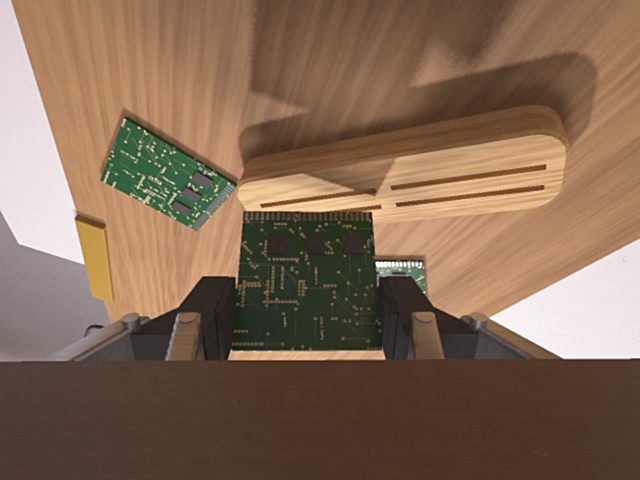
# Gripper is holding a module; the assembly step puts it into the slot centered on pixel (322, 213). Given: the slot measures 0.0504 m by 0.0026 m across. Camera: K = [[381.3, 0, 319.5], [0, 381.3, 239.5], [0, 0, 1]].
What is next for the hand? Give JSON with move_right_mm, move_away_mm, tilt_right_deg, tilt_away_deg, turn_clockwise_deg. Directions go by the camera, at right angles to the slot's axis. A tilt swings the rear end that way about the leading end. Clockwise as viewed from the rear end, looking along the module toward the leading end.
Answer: {"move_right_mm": 5.8, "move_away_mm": 9.4, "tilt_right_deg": -12, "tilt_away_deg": -11, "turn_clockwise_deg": -23}

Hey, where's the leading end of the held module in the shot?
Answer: (308, 212)

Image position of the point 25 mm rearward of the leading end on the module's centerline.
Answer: (307, 273)

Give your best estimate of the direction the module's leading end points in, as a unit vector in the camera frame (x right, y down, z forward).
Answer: [-0.01, -0.91, 0.41]

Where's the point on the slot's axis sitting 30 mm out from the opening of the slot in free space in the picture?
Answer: (308, 274)

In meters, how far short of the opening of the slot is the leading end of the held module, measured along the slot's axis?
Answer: 0.0087 m

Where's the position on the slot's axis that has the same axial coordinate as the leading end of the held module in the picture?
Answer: (318, 229)

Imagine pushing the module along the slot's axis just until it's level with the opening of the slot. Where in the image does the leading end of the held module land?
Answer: (312, 195)

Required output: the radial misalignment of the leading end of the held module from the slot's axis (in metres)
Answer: 0.0110
